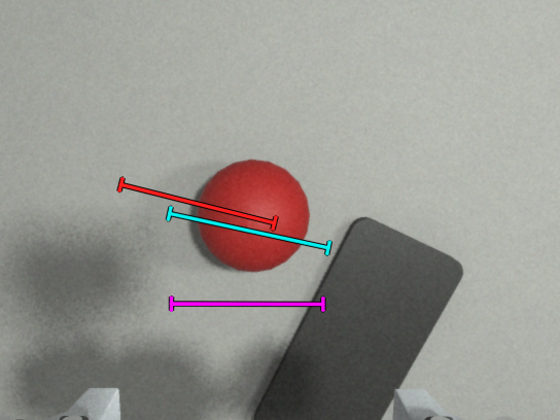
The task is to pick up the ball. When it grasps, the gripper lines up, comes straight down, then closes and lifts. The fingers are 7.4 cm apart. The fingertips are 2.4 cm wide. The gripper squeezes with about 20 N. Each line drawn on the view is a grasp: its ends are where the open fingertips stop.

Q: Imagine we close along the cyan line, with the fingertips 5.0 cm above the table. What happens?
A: It slips out of the fingers as they lift.
